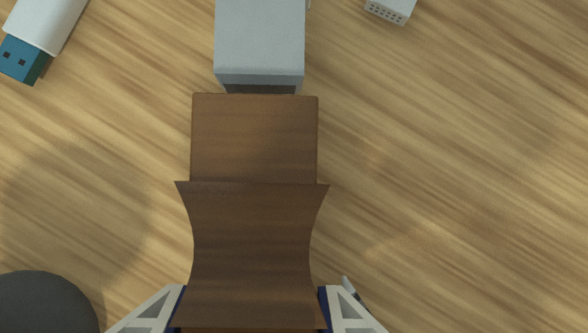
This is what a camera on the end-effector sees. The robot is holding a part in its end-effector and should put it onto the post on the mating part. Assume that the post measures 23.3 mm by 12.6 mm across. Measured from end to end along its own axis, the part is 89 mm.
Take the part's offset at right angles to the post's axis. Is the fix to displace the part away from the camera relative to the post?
Yes
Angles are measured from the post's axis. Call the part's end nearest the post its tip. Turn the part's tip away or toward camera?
away
